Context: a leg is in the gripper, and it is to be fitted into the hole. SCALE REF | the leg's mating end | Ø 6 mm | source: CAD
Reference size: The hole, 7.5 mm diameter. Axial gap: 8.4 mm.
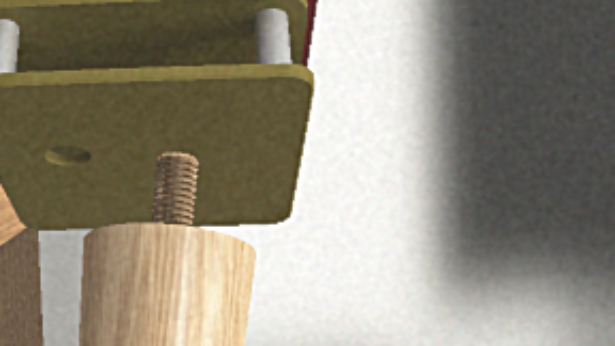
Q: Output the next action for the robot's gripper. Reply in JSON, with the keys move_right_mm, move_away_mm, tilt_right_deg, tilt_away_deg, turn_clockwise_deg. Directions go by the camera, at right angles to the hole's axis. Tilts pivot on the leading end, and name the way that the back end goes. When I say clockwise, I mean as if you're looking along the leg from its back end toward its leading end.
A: {"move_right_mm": -16.4, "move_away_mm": 17.4, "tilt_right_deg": 5, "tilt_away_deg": -5, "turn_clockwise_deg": 0}
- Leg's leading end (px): [177, 159]
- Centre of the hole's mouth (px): [67, 155]
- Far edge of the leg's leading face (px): [176, 166]
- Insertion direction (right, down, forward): [0.00, -0.90, 0.43]
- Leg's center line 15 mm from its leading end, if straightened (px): [178, 261]
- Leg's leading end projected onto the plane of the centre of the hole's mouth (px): [176, 106]
